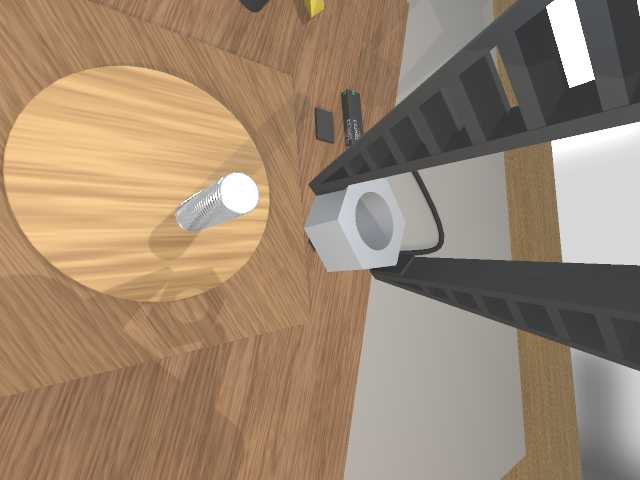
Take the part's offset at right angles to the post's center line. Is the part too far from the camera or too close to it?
Too far from the camera, by 14 mm.
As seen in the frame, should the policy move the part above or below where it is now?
Above
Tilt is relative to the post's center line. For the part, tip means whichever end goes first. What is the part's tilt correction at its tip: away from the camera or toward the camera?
The tip needs 3° away from the camera.
